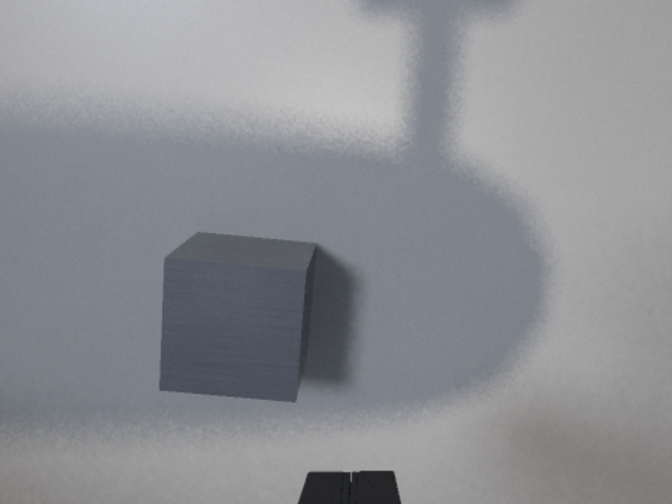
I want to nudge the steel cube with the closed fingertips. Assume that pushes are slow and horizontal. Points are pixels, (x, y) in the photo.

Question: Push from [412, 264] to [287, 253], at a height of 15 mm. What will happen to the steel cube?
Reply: It slides, and turns counterclockwise by about 40° (seen from above).
